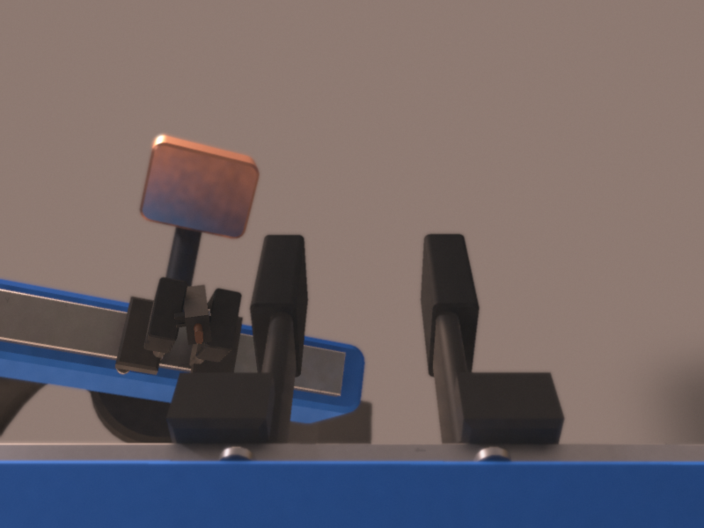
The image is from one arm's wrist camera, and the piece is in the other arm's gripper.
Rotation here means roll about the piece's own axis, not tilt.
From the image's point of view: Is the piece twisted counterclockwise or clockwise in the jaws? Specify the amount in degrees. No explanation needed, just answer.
19.2 degrees counterclockwise
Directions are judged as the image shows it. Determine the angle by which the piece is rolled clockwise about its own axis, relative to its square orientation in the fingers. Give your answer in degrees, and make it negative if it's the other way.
-19.2
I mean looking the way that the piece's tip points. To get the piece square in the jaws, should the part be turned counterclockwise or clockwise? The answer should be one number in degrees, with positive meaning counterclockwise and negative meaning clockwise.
+19.2
